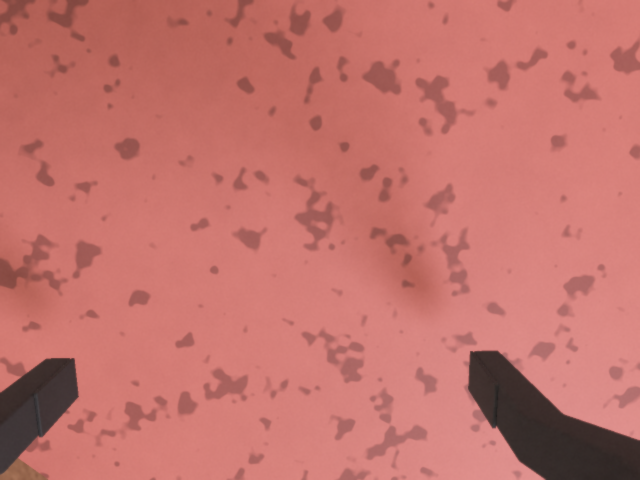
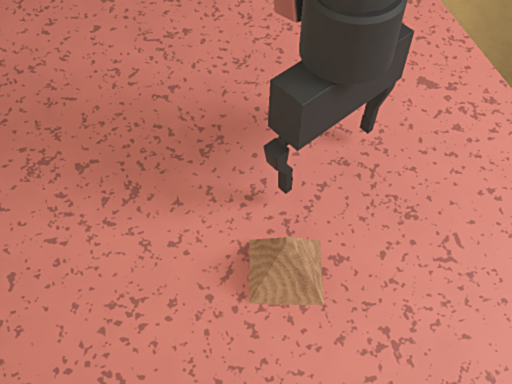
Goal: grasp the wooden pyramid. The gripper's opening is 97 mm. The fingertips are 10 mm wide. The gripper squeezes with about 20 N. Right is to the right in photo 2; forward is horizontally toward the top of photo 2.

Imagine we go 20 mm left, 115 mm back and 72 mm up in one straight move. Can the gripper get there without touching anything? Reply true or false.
true
